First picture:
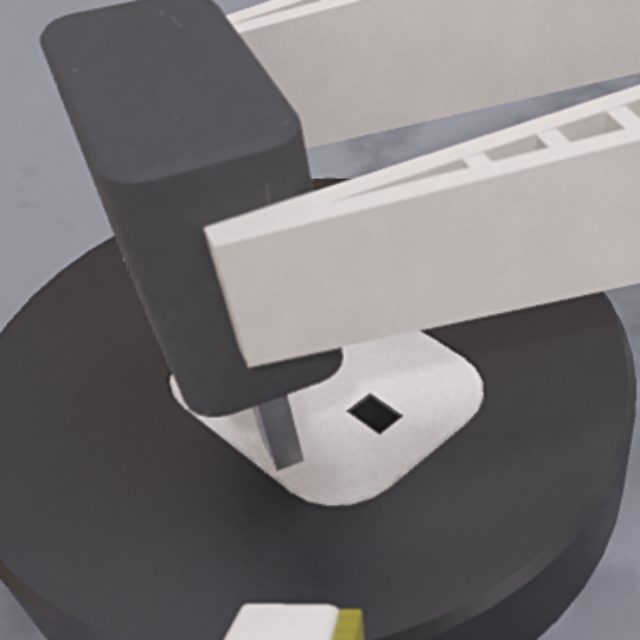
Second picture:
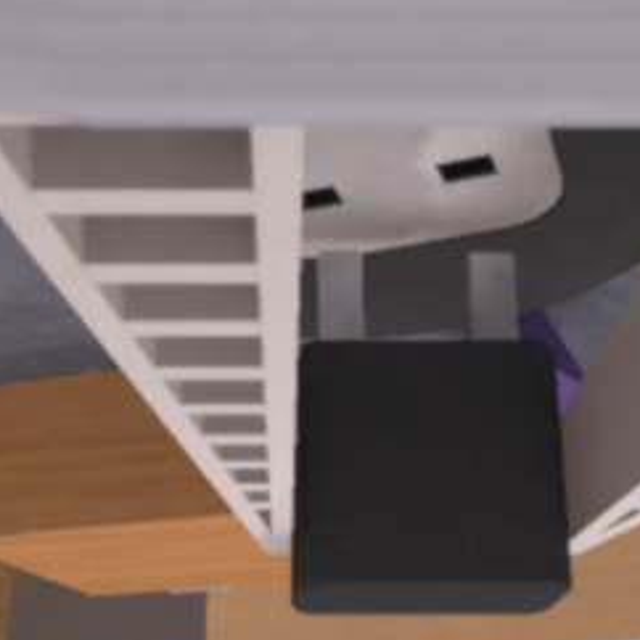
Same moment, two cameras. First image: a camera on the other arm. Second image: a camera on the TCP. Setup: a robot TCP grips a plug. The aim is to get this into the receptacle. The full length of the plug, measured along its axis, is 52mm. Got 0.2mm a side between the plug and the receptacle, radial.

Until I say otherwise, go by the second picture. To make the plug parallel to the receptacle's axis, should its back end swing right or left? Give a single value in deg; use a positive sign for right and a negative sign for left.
0
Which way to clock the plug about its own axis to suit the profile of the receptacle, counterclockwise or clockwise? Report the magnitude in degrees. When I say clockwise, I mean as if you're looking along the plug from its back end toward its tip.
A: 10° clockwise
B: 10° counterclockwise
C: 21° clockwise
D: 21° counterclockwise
D
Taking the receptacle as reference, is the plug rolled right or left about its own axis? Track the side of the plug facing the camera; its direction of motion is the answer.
Right
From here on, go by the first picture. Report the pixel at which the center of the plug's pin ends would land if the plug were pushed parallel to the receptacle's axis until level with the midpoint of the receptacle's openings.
(265, 424)
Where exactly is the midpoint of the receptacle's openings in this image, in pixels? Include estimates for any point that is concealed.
(326, 379)
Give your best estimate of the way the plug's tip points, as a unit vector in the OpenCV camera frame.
[-0.01, 0.65, 0.76]
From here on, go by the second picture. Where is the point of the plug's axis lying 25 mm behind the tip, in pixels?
(419, 416)
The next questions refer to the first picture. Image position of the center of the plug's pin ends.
(258, 402)
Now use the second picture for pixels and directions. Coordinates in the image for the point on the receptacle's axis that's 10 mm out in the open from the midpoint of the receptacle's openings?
(390, 249)
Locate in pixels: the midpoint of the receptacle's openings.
(388, 184)
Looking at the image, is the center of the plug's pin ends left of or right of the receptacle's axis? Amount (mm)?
3.3 mm right
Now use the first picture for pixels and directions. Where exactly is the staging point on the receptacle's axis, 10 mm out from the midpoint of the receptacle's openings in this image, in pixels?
(316, 333)
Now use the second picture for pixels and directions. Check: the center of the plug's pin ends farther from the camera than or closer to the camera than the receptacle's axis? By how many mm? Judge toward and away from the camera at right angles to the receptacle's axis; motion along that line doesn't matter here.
12.0 mm farther
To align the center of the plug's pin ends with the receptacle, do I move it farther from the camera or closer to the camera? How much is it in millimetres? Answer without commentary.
12.0 mm closer
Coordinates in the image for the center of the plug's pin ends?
(414, 256)
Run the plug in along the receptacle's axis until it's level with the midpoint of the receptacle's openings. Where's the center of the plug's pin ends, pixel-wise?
(413, 226)
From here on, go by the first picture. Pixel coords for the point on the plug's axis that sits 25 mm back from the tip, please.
(219, 268)
